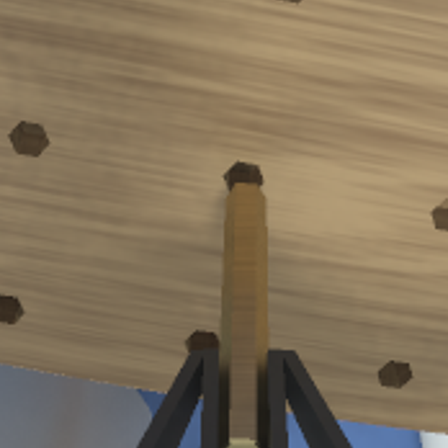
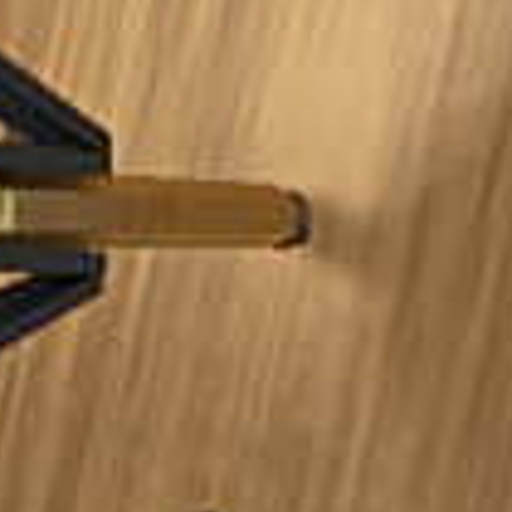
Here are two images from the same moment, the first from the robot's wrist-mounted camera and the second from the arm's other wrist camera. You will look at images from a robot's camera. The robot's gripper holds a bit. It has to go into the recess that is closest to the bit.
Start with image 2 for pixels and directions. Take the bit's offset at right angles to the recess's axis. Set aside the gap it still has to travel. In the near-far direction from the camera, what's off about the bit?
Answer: It's too near the camera.
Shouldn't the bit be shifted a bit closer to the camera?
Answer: No
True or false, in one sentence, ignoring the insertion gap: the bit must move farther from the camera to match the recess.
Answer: True, it must move farther from the camera.
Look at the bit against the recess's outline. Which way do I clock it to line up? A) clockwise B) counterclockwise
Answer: A
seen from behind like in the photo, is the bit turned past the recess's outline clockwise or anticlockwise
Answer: anticlockwise
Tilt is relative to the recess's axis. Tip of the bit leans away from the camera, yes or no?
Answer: Yes
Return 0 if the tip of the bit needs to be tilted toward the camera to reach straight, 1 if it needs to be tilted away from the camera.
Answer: 0
